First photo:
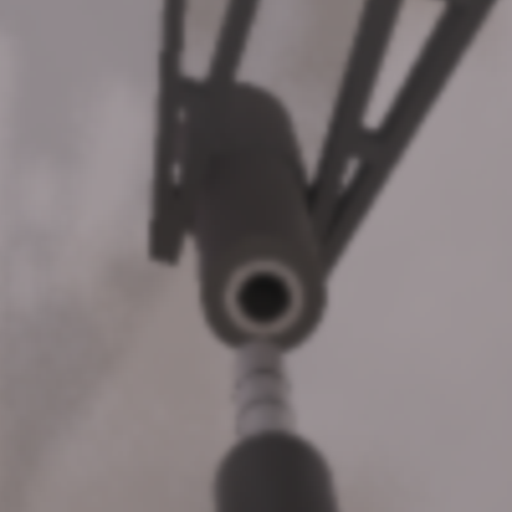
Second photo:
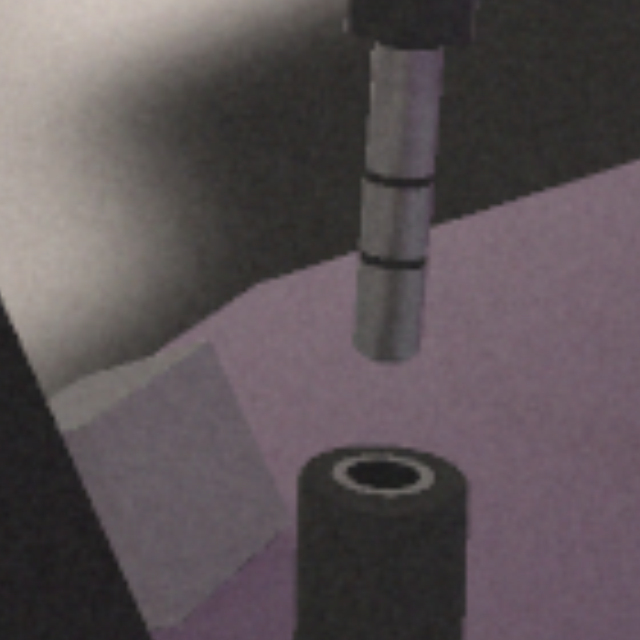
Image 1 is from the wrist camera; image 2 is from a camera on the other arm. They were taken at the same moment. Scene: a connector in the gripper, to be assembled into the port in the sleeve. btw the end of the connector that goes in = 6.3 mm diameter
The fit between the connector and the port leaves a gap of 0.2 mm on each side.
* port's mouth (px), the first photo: (264, 297)
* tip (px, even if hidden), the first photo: (259, 364)
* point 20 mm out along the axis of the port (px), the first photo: (277, 375)
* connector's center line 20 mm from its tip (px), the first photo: (268, 442)
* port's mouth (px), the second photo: (383, 474)
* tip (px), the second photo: (385, 355)
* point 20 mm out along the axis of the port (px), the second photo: (389, 254)
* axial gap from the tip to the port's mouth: 9.7 mm
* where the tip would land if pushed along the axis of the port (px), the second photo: (382, 458)
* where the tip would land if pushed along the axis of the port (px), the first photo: (253, 327)
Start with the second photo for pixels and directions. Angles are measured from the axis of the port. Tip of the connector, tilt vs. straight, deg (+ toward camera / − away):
-3°
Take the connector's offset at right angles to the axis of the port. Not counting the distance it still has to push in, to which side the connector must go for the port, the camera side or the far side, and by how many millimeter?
To the camera side, 3.9 mm.
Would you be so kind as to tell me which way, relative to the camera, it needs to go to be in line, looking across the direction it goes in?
Toward the camera
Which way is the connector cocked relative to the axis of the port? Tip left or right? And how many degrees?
3° left
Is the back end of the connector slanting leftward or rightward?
It slants rightward.
